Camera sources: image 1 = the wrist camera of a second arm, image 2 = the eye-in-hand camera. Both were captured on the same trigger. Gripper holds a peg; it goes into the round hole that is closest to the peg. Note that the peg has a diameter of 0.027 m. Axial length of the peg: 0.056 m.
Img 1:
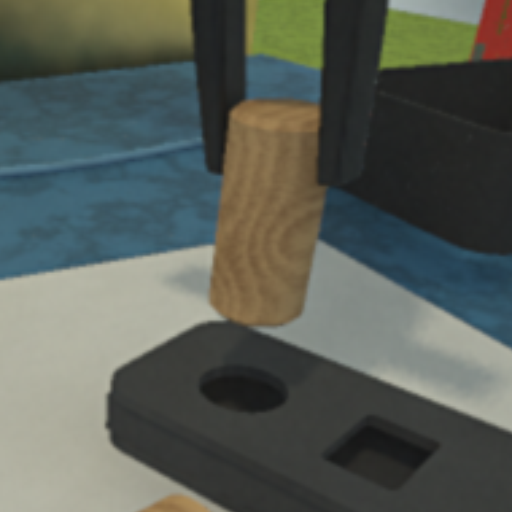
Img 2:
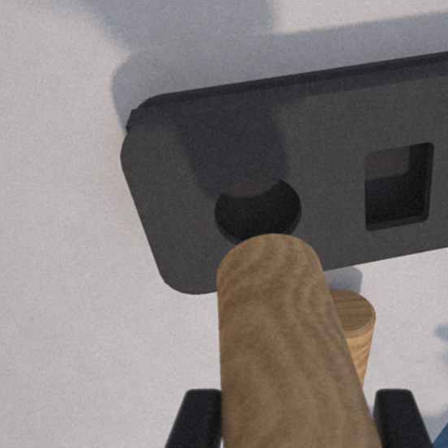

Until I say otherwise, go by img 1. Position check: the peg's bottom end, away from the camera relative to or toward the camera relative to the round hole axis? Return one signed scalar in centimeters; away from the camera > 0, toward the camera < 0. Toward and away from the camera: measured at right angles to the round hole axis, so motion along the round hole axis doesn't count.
0.0

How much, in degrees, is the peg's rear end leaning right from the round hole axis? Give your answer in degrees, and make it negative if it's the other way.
0
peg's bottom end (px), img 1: (254, 308)
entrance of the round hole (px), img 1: (243, 388)
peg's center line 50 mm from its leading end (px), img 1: (282, 132)
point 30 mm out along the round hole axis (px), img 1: (256, 299)
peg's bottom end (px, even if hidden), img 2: (268, 271)
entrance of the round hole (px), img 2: (258, 213)
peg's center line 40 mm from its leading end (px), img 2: (294, 410)
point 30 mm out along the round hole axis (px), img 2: (270, 278)
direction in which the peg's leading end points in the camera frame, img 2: [-0.18, -0.54, 0.83]
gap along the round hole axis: 2.7 cm
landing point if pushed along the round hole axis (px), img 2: (258, 214)
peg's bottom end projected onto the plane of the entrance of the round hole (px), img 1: (242, 388)

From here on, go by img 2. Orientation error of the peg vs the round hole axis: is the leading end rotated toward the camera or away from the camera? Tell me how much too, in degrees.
0°
